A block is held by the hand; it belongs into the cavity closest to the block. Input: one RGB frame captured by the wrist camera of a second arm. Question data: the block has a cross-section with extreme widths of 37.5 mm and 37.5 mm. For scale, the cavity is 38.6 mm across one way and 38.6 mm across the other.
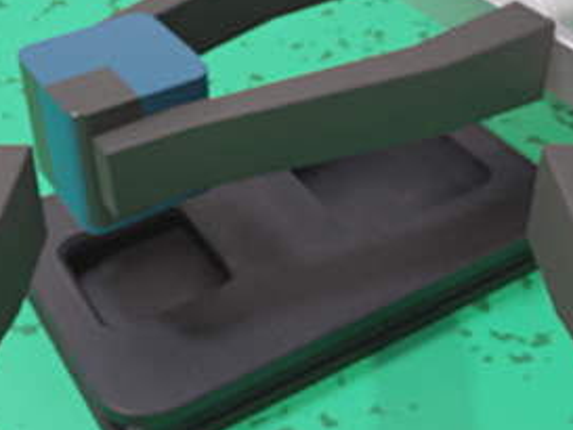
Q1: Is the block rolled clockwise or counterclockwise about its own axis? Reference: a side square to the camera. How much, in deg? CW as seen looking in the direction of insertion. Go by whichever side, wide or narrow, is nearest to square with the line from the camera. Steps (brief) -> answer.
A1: Across its lower end, its midline runs from x=60, y=199 to x=186, y=152
Square to the camera, that would run from x=54, y=183 to x=195, y=166
So it's rolled about 22° counterclockwise
=> 22 deg counterclockwise
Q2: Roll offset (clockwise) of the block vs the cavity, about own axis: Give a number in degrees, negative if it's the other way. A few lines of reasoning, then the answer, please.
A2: Across its lower end, its midline runs from x=60, y=199 to x=186, y=152
Matched to the cavity, that would run from x=59, y=197 to x=188, y=153
So it's rolled about 2° counterclockwise
=> -2
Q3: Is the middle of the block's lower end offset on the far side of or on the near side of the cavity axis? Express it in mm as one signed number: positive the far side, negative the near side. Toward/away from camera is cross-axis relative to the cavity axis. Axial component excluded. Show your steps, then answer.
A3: Lower end at x=125, y=175, cavity at x=146, y=259
Gap along the axis ≈ 27.6 mm
Pushed straight in, it lands at x=137, y=249
Its miss has a component of 10.5 px to the far side
Scale that way ≈ 2.38 px/mm
Offset = 10.5 / 2.38 = 4.4 mm
=> 4.4
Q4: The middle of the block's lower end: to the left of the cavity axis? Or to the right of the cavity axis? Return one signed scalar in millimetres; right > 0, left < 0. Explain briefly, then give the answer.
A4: Lower end at x=125, y=175, cavity at x=146, y=259
Gap along the axis ≈ 27.6 mm
Pushed straight in, it lands at x=137, y=249
Its miss has a component of 7.2 px left
Scale that way ≈ 3.55 px/mm
Offset = 7.2 / 3.55 = 2.0 mm
=> -2.0
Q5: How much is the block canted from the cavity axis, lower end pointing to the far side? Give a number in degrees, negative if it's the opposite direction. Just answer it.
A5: -1
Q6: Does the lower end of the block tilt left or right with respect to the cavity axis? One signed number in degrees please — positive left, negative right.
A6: 2
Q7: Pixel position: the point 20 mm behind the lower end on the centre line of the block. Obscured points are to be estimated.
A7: x=118, y=113
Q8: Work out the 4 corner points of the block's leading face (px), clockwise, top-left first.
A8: x=32, y=163, x=155, y=120, x=221, y=187, x=91, y=239
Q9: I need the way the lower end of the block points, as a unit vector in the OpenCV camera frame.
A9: [-0.01, 0.79, 0.61]
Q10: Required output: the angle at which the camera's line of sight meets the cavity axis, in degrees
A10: 47
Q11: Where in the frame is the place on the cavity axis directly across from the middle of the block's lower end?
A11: x=134, y=184
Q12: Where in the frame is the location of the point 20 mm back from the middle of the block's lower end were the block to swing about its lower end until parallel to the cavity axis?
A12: x=115, y=114
